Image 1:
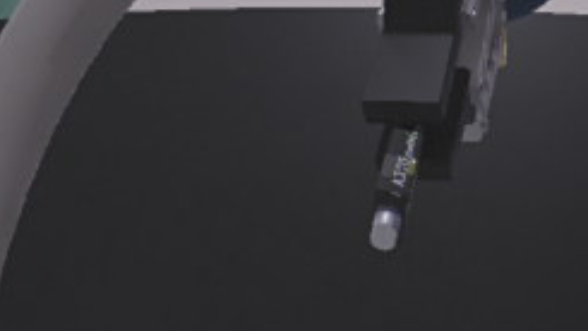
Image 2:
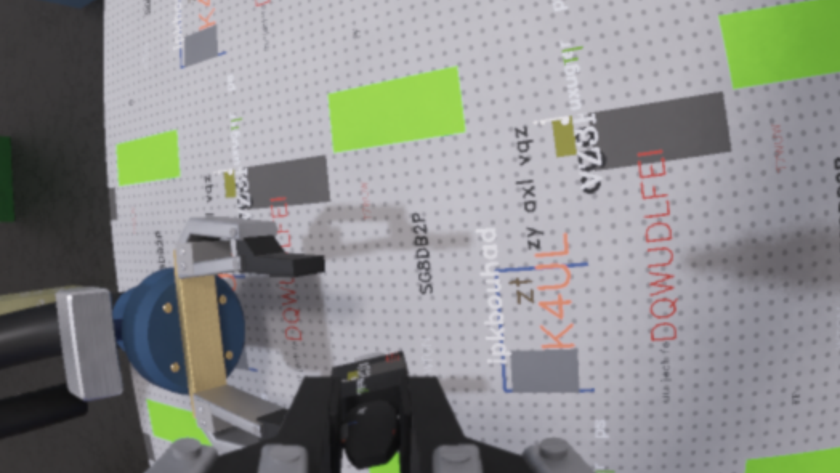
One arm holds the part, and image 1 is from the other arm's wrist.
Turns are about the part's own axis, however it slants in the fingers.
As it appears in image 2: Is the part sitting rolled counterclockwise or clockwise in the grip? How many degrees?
counterclockwise, 15°
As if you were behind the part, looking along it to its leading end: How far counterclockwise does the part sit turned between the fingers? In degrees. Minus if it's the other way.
15
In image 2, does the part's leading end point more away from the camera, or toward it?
away
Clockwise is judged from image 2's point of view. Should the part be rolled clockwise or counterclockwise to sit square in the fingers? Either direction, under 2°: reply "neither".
clockwise
